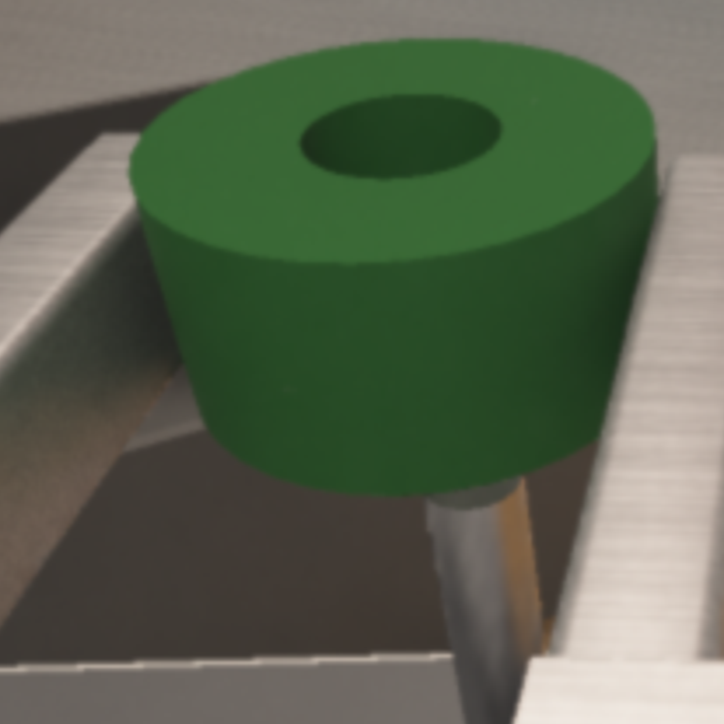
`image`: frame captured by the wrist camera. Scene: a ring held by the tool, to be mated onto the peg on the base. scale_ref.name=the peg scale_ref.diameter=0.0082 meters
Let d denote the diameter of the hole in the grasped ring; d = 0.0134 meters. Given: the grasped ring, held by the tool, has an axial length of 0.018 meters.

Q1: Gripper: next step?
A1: It's lined up and straight, so push it straight on.

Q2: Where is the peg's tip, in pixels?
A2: (472, 477)

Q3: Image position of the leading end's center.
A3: (438, 352)

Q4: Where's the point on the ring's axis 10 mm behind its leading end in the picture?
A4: (419, 237)

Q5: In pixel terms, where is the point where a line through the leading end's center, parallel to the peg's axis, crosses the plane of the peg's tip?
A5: (459, 479)

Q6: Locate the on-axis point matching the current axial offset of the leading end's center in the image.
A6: (452, 350)
